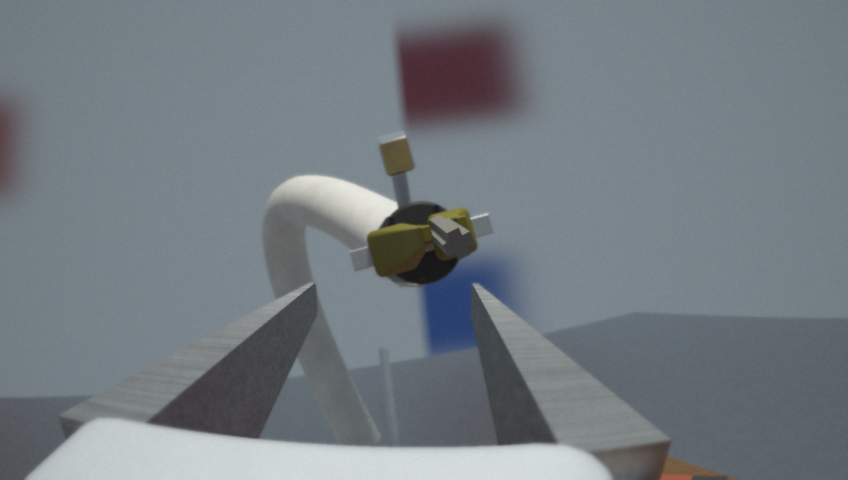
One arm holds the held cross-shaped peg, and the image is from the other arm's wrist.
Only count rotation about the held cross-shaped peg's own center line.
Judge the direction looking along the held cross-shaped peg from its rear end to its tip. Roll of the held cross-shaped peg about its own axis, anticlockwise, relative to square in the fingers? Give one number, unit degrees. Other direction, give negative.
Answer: -11
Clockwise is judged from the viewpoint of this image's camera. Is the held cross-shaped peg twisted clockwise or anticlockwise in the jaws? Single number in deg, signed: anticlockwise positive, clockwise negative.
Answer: 11
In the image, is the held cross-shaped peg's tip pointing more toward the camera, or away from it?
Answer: toward
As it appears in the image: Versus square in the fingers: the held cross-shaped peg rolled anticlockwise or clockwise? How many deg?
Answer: 11° anticlockwise
